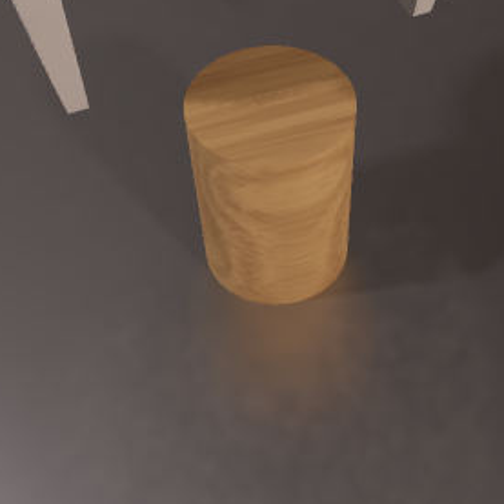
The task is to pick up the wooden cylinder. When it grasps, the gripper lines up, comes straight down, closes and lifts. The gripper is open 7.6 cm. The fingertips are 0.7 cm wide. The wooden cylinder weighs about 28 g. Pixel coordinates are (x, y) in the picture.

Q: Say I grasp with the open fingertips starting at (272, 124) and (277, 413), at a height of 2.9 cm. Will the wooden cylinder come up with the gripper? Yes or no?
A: No
